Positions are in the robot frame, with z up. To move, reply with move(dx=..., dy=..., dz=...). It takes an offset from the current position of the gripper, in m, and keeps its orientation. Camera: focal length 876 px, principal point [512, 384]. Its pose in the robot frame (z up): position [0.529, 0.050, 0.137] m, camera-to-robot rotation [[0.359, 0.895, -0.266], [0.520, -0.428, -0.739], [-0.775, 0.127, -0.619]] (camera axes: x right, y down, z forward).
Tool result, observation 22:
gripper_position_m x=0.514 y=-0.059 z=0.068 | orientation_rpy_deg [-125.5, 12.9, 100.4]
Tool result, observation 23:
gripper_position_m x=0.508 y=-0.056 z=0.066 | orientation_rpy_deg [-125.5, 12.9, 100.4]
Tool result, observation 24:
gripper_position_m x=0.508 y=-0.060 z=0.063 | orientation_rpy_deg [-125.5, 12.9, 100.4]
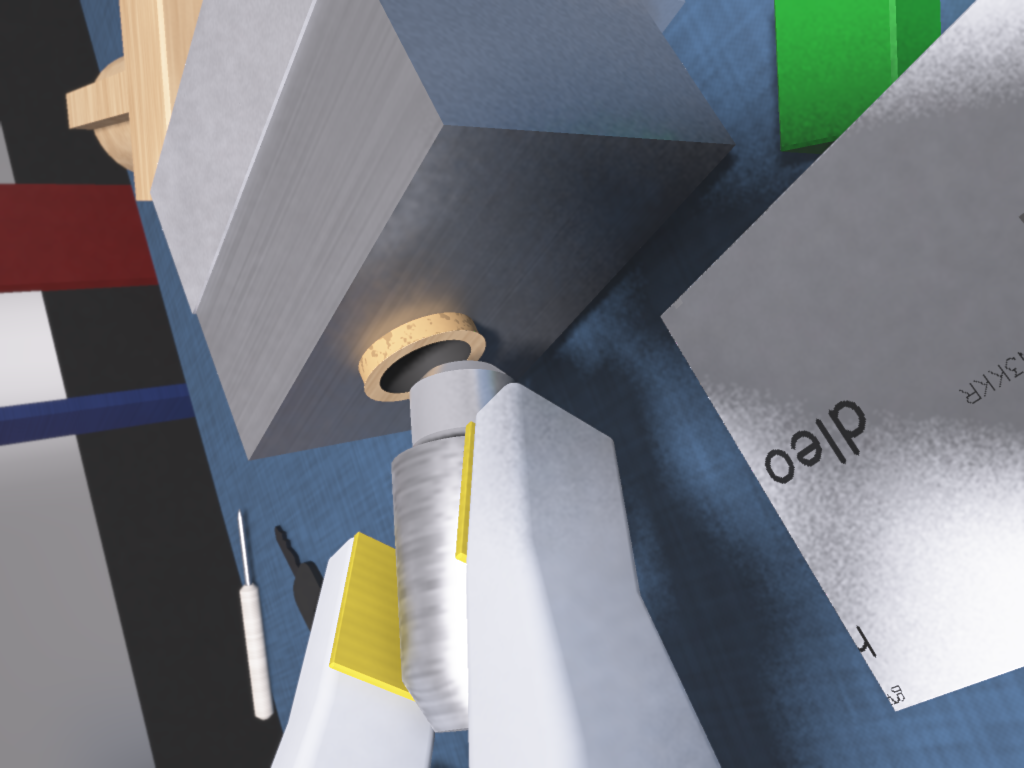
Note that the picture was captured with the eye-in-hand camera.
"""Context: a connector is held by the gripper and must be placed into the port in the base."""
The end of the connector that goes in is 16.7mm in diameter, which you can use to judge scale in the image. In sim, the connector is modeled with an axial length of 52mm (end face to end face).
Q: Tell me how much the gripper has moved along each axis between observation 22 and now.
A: x=-0.006 y=-0.001 z=-0.005
